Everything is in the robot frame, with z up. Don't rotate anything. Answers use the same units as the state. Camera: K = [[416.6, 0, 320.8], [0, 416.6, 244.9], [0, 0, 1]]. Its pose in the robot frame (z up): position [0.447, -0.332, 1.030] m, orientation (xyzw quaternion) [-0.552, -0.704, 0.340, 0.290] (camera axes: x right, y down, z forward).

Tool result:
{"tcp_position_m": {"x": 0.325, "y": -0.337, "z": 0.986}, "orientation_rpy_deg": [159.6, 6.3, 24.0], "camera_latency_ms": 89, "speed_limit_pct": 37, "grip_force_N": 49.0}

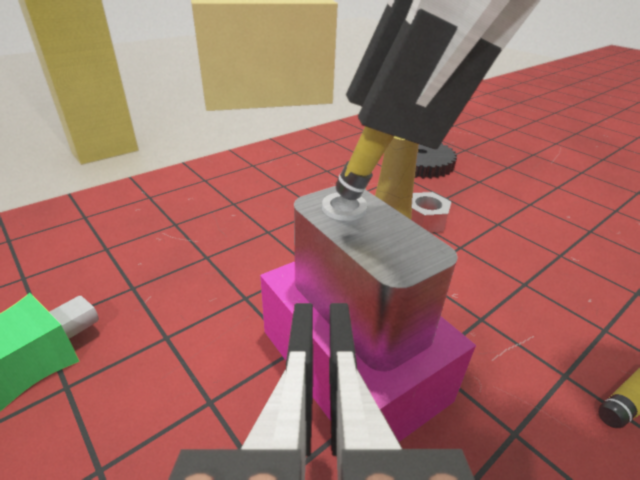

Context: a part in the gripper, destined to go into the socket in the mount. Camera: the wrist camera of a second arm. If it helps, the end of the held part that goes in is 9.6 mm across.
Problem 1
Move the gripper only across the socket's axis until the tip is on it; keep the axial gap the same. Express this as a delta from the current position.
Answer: {"x": -0.001, "y": -0.001, "z": 0.000}
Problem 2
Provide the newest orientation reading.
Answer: [159.6, 6.3, 24.0]
